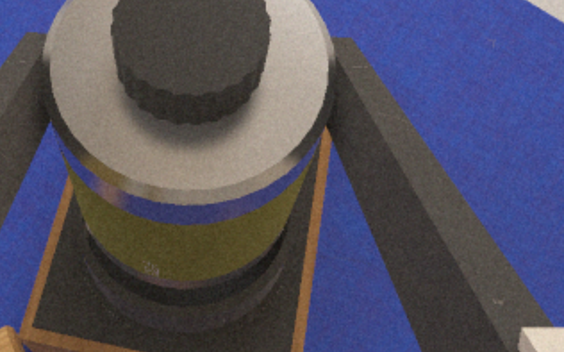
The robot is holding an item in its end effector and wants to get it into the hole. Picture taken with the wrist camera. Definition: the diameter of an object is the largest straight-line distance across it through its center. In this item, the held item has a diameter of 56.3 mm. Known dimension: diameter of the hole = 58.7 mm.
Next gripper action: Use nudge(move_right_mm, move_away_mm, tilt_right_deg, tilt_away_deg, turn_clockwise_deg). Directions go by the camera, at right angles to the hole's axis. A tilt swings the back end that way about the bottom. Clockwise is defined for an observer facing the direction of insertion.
nudge(0.1, -0.1, 0, 0, 0)
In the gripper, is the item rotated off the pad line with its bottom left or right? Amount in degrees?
0 deg
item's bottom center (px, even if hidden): [186, 181]
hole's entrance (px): [186, 198]
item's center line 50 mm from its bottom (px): [188, 98]
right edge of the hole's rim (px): [290, 198]
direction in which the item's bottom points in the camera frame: [-0.04, 0.49, 0.87]
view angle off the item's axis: 20 deg
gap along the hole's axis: 13.3 mm
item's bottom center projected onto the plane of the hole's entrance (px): [186, 198]
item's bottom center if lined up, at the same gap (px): [186, 182]
